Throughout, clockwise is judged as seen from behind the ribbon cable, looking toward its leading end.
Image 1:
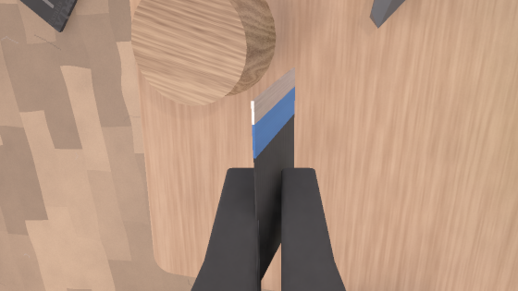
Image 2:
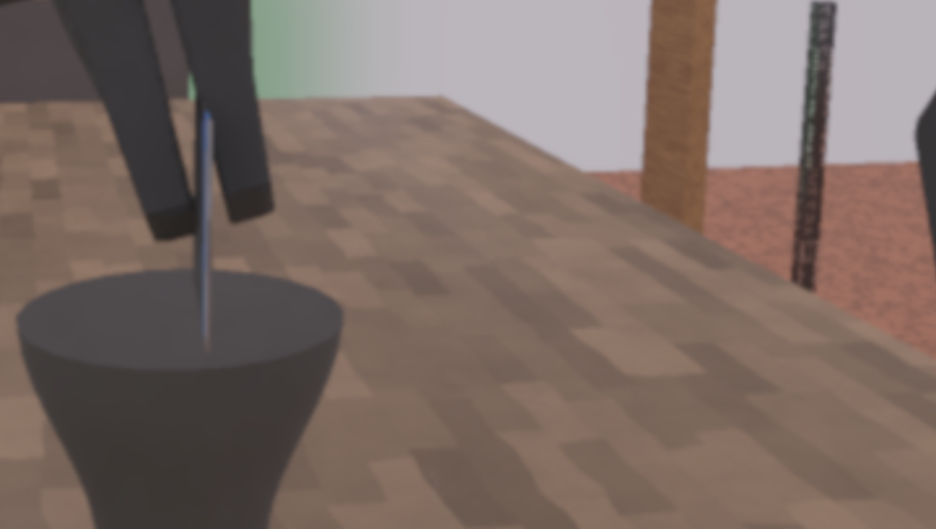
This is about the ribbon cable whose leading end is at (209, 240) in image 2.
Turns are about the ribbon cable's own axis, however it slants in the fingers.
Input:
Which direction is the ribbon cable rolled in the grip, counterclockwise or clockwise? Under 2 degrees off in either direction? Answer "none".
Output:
Counterclockwise
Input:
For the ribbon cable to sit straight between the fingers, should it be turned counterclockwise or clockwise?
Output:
Clockwise
